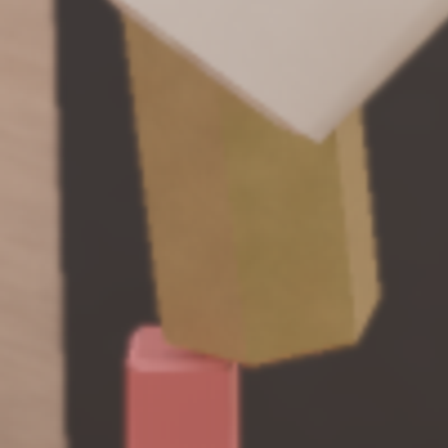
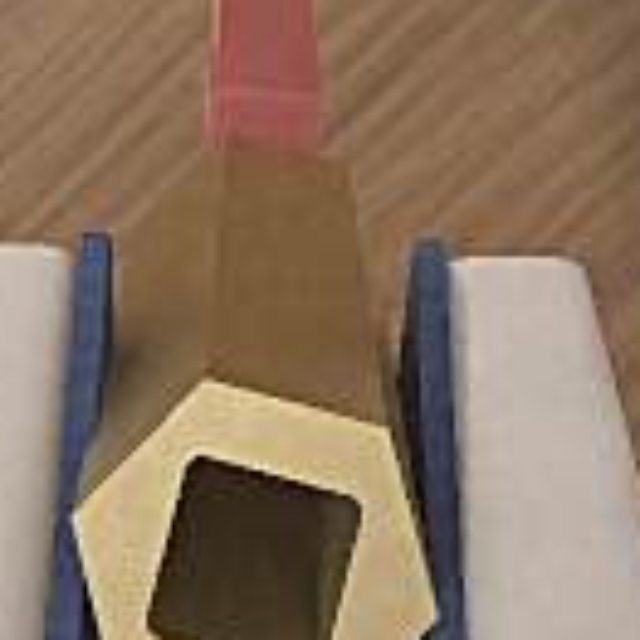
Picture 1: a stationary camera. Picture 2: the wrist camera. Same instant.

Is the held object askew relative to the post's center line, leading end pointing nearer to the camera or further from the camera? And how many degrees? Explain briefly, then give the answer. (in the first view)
If it were straight, the held object would be seen about 68° from end-on
It's seen about 67° from end-on
Its tail end leans 68 - 67 = 1° nearer to the camera, so its leading end points further from the camera
So: Further, 1°

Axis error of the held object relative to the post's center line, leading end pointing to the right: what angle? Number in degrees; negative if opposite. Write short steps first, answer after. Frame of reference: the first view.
Leading end at [272, 323]
10 mm back along its center line: [256, 174]
If it were straight, that would be at [271, 172]
The difference has a component of 15.4 px to the left
At about 16.55 px/mm, that's 15.4 / 16.55 = 0.9 mm
Its tail end leans asin(0.9 / 10) = 5° that way, so its leading end points to the right
So: 5

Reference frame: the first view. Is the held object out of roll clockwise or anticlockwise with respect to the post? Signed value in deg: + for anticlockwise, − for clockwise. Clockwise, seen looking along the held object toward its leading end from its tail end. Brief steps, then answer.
Across its leading end, its midline runs from [176, 323] to [368, 322]
Matched to the post, that would run from [174, 329] to [370, 316]
So it's rolled about 9° clockwise
So: -9

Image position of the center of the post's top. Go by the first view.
[182, 343]

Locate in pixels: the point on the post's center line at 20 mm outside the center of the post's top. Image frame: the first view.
[177, 38]

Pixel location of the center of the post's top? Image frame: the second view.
[261, 147]

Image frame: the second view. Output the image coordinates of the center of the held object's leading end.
[259, 253]

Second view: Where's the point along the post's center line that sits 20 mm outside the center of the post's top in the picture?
[263, 285]

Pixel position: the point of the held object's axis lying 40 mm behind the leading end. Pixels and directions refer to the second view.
[254, 553]

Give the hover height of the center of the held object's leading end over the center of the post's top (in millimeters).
1.3 mm

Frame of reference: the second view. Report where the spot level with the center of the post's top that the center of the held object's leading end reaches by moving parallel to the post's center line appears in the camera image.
[259, 244]

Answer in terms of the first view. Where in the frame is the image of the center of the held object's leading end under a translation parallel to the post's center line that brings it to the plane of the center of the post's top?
[272, 342]

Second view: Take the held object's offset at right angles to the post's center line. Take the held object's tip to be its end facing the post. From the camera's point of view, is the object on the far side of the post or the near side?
The far side

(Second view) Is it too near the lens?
No
